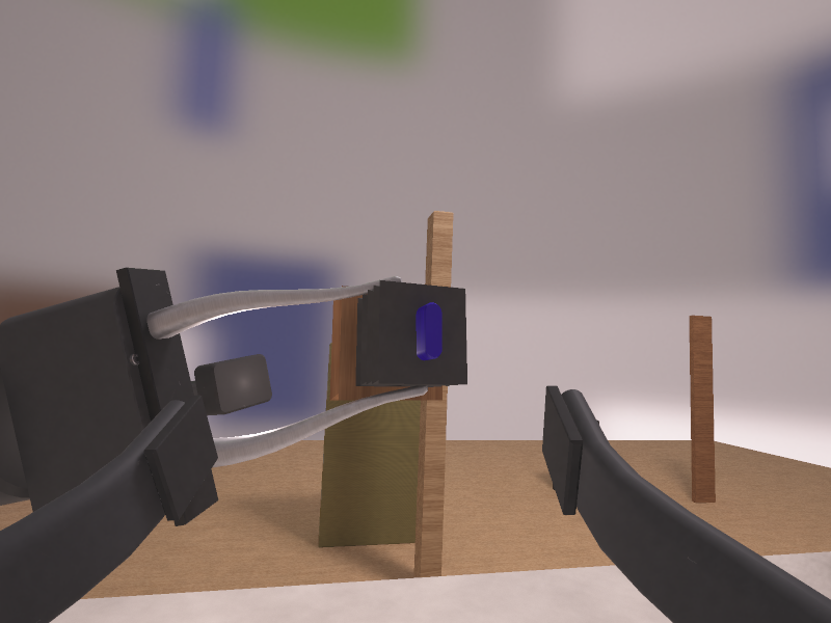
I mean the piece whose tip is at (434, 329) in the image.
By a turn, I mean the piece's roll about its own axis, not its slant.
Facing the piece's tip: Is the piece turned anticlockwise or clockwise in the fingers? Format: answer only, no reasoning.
Clockwise

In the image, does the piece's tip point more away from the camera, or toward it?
Toward

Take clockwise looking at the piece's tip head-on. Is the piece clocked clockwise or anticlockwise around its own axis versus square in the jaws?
Clockwise
